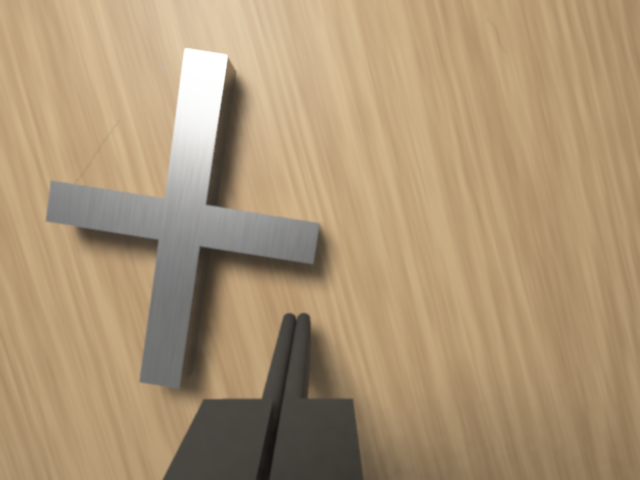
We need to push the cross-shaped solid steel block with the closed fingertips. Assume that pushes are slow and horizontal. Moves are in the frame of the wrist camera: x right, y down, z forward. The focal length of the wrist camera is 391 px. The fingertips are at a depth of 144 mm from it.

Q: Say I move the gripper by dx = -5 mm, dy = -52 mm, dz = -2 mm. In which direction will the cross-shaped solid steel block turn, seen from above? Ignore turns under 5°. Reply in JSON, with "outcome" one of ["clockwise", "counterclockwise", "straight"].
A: {"outcome": "counterclockwise"}

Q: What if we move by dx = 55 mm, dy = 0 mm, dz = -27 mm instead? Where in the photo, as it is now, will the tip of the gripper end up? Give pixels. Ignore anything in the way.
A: (473, 354)
